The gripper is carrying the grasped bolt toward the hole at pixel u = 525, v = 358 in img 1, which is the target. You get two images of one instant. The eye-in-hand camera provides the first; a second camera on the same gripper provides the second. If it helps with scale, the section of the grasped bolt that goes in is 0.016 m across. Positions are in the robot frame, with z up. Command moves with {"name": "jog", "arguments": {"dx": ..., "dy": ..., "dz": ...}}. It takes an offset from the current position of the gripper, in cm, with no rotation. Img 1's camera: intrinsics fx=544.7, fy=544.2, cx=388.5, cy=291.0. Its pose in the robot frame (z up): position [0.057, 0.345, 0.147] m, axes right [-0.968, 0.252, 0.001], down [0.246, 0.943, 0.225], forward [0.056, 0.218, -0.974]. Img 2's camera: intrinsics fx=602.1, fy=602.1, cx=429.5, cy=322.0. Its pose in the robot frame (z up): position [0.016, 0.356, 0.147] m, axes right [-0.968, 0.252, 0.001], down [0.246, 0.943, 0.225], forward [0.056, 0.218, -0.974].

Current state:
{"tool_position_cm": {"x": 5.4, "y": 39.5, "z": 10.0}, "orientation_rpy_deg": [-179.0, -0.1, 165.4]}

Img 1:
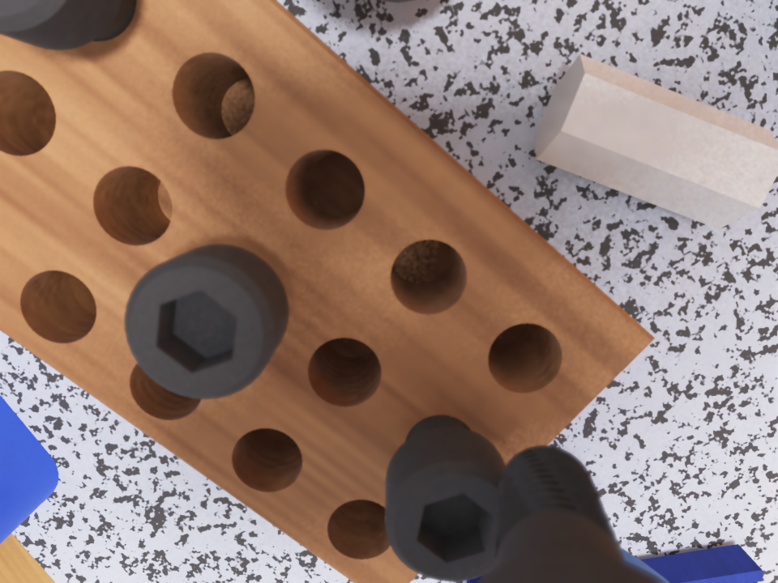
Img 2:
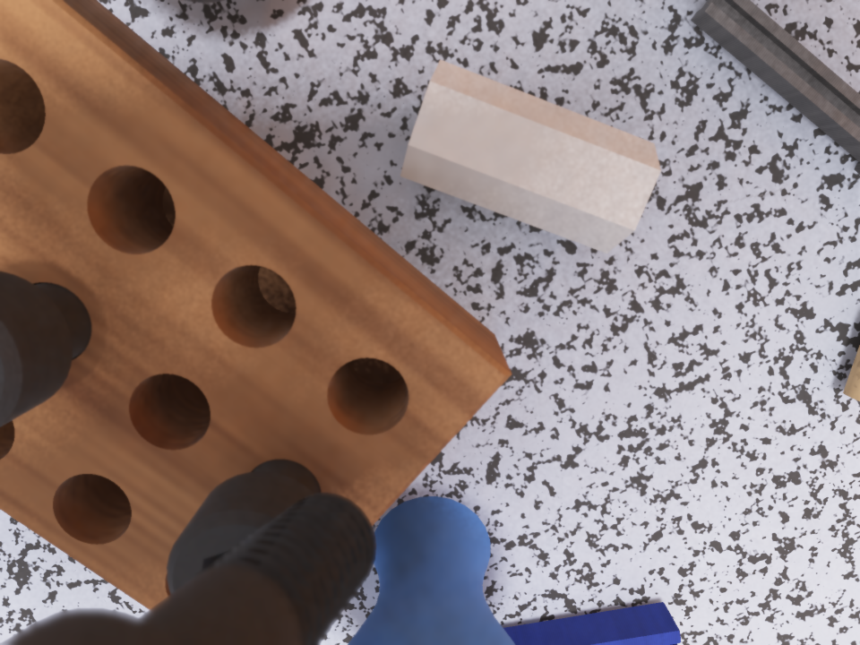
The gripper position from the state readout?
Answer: {"x": 5.4, "y": 39.5, "z": 10.0}

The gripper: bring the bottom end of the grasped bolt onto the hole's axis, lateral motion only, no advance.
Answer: {"name": "jog", "arguments": {"dx": -0.6, "dy": -1.1, "dz": 0.0}}

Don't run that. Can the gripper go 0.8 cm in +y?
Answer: {"name": "jog", "arguments": {"dx": 0.0, "dy": 0.8, "dz": 0.0}}
